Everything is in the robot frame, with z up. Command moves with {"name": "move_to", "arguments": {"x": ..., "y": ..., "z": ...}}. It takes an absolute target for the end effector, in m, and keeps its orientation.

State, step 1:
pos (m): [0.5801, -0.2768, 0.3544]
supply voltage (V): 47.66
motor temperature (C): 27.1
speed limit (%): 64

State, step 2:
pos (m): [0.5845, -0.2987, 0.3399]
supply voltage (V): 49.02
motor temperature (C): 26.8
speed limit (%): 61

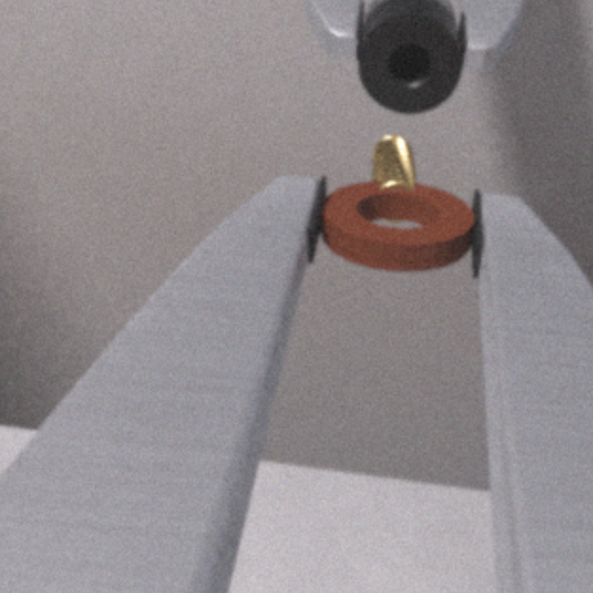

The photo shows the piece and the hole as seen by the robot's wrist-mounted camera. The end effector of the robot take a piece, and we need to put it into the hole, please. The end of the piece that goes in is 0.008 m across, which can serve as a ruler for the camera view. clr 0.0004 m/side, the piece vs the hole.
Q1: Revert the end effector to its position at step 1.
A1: {"name": "move_to", "arguments": {"x": 0.5801, "y": -0.2768, "z": 0.3544}}
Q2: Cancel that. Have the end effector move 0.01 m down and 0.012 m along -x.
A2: {"name": "move_to", "arguments": {"x": 0.5725, "y": -0.2987, "z": 0.3299}}
